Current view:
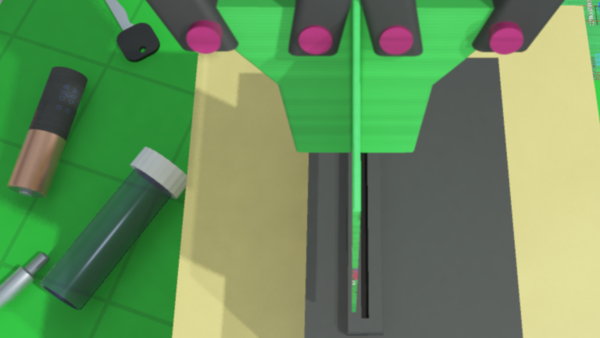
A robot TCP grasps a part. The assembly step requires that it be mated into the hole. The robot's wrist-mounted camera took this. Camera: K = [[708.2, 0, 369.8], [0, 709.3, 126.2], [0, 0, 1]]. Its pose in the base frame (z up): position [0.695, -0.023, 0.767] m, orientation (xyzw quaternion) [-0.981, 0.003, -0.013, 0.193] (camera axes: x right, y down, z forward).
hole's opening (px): (364, 208)
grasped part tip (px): (353, 198)
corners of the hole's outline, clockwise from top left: (360, 111), (367, 111), (368, 316), (361, 316)
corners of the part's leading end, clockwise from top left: (351, 102), (355, 102), (355, 306), (351, 306)
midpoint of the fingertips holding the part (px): (354, 113)
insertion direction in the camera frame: [-0.03, 0.38, 0.92]
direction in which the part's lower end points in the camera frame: [-0.03, 0.38, 0.92]
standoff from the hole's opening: 10.1 mm
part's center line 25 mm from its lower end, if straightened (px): (354, 164)
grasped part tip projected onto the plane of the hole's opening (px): (353, 209)
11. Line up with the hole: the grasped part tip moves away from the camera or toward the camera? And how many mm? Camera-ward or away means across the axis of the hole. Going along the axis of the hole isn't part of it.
0.5 mm away
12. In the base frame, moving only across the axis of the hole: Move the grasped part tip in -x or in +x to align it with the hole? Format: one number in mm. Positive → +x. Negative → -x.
2.7
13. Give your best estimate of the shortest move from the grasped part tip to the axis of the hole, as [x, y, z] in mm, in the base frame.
[2.7, 0.4, 0.0]
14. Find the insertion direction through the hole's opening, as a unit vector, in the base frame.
[0.00, 0.00, -1.00]
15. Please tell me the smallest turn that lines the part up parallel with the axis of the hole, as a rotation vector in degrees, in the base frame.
[0, 0, 0]
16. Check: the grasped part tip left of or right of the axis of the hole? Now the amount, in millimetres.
2.7 mm left
